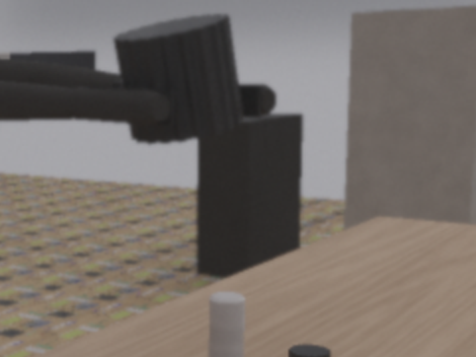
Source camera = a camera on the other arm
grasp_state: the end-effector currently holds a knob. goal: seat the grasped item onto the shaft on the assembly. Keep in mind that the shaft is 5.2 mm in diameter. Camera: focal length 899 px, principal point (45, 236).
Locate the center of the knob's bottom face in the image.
(186, 127)
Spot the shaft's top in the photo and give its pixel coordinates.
(226, 295)
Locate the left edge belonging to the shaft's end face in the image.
(212, 295)
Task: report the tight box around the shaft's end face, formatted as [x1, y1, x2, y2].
[212, 291, 241, 299]
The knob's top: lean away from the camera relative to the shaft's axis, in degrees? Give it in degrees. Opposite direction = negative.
-9.2
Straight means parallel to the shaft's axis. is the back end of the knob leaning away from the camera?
no
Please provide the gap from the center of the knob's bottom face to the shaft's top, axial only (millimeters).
25.1
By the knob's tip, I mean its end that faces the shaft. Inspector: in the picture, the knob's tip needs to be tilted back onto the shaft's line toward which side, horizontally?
Left
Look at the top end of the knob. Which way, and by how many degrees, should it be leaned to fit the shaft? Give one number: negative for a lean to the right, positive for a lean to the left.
-8.7°
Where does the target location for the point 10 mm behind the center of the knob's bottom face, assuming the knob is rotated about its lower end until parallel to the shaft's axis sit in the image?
(186, 55)
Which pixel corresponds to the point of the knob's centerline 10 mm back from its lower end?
(175, 58)
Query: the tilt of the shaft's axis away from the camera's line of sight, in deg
75.1
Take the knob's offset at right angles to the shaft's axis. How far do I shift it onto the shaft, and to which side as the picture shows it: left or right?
5.9 mm to the right
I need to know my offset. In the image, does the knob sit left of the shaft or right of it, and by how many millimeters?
Left of it, 5.9 mm
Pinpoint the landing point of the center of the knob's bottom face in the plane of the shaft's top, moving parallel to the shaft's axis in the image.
(186, 299)
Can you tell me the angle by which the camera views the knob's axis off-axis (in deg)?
76.8
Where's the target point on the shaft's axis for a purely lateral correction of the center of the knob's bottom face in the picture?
(228, 125)
